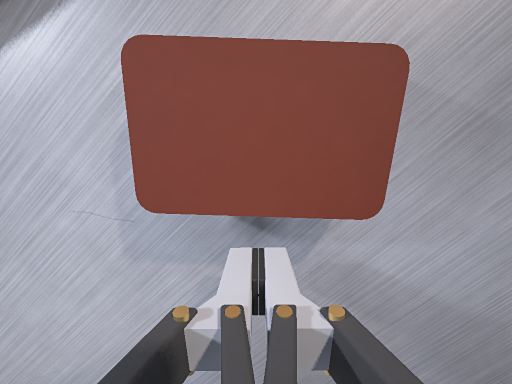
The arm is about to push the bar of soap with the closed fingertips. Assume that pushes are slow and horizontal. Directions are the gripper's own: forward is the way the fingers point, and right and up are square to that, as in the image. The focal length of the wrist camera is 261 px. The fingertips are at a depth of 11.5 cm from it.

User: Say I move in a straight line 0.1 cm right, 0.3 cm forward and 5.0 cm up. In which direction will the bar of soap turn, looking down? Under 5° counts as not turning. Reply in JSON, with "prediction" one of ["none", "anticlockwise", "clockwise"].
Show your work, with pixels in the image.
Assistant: The push goes from (258, 264) to (260, 150).
In the image, it goes mostly up.
The center of mass is at (262, 133).
The push's line passes through the center of mass.
Pushing up, through the center of mass, slides it with almost no turn.
Answer: {"prediction": "none"}

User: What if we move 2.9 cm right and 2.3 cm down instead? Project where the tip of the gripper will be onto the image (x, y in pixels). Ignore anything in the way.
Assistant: (319, 304)
